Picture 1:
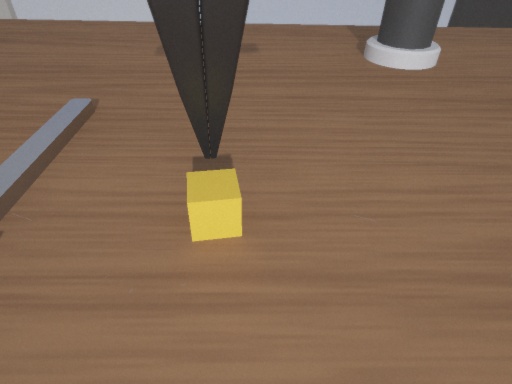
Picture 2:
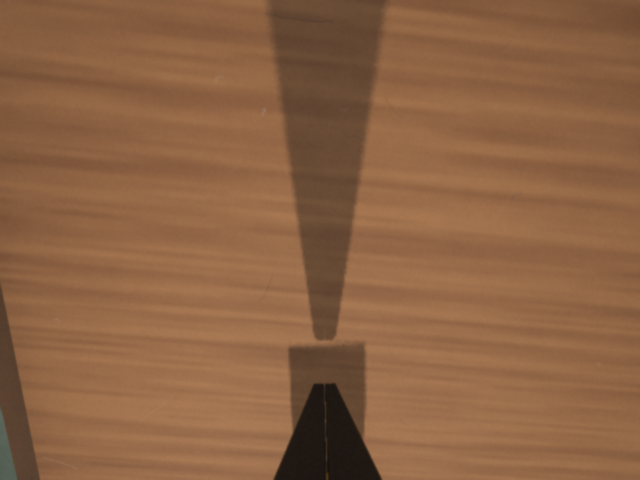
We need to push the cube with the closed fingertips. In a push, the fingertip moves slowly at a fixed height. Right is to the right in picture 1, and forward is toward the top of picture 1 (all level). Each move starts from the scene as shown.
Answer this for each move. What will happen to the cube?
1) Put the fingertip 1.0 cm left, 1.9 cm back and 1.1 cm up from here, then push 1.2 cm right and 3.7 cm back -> It slides, and turns counterclockwise by about 30° (seen from above).
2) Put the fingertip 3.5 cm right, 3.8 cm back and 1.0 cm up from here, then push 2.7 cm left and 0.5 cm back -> It slides, and turns counterclockwise by about 30° (seen from above).
